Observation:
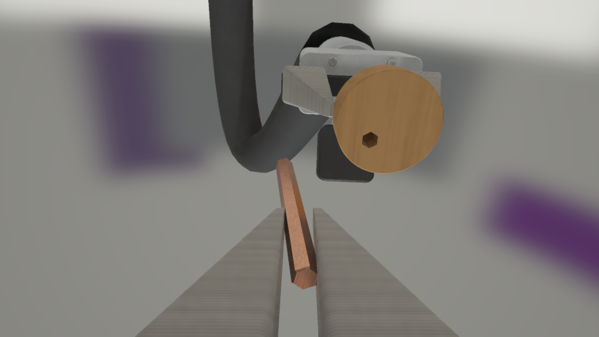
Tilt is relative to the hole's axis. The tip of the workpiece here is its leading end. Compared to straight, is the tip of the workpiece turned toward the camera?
Yes
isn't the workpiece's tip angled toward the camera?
yes
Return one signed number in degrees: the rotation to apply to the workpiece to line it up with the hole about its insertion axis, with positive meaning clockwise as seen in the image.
-11.6
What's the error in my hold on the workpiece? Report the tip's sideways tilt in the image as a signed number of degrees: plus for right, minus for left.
-6.6°
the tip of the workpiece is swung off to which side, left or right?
left
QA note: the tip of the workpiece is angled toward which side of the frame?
Left
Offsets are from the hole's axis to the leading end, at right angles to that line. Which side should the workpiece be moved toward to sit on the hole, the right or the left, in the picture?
right
